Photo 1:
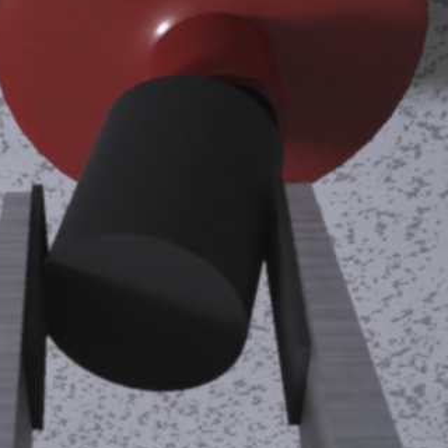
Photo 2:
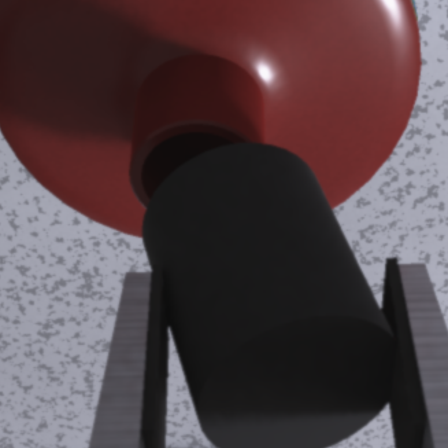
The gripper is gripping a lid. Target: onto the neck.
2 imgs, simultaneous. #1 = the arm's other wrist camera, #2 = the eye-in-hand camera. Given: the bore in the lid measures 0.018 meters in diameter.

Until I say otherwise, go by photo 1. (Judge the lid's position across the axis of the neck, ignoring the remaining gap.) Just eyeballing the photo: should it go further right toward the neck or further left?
It should go further right.
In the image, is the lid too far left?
Yes
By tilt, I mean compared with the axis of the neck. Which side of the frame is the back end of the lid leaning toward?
Left
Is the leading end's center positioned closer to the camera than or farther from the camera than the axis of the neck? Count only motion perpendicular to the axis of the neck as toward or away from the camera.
closer
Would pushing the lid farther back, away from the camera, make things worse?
No
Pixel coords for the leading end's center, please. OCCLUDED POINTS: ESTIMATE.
(190, 153)
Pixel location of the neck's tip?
(221, 130)
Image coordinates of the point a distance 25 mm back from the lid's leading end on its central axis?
(143, 302)
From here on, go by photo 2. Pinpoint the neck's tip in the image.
(197, 178)
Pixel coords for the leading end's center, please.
(231, 217)
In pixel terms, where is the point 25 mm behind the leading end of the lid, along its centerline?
(294, 376)
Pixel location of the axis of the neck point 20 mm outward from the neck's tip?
(193, 299)
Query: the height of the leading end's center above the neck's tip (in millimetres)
5.8 mm
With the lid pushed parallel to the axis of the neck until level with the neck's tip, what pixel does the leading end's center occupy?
(231, 185)
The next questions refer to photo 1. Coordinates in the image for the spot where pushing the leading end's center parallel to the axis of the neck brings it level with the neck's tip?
(187, 123)
